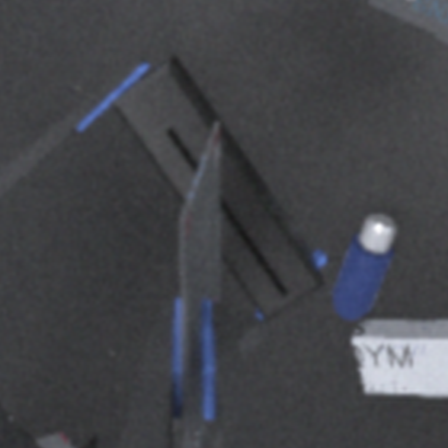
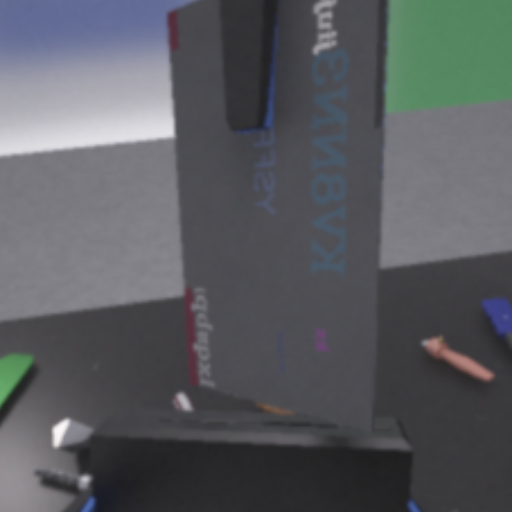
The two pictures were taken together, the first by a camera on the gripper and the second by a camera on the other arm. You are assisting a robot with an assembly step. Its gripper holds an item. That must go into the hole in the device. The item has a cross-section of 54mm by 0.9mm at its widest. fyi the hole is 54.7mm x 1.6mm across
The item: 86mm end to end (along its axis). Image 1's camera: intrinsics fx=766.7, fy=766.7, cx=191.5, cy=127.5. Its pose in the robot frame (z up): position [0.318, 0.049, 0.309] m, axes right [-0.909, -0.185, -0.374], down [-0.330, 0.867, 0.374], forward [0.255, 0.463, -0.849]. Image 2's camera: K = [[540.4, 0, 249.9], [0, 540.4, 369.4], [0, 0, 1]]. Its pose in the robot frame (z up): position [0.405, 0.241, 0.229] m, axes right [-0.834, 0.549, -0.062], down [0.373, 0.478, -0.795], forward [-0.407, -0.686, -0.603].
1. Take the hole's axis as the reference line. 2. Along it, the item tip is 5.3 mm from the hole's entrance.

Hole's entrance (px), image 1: (228, 213)
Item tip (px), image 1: (218, 224)
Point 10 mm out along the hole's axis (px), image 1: (229, 224)
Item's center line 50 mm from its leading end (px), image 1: (203, 300)
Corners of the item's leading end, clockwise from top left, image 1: (216, 127), (219, 127), (220, 317), (217, 317)
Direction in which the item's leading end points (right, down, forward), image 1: [0.09, -0.17, 0.98]
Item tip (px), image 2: (269, 405)
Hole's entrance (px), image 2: (271, 423)
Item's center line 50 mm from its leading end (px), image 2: (264, 176)
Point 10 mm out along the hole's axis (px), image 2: (272, 382)
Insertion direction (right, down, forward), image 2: [0.00, 0.98, 0.21]
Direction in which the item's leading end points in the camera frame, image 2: [0.03, 0.96, 0.27]
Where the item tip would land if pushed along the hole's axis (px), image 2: (269, 427)
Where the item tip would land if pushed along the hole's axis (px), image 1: (218, 219)
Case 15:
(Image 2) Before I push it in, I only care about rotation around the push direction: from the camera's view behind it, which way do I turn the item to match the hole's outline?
Counterclockwise
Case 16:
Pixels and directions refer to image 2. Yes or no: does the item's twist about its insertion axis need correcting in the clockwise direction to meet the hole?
No
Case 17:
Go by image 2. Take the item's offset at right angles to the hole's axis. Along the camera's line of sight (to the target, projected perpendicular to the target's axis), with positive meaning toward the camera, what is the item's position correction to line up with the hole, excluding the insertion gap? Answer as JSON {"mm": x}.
{"mm": -3.0}
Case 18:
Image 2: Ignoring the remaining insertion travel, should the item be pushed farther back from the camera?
Yes.
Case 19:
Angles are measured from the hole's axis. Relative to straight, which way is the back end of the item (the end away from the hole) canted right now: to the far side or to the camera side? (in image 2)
Camera side
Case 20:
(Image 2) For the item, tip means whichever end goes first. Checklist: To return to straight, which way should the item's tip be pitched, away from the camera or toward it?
The tip should be pitched 4° toward the camera.
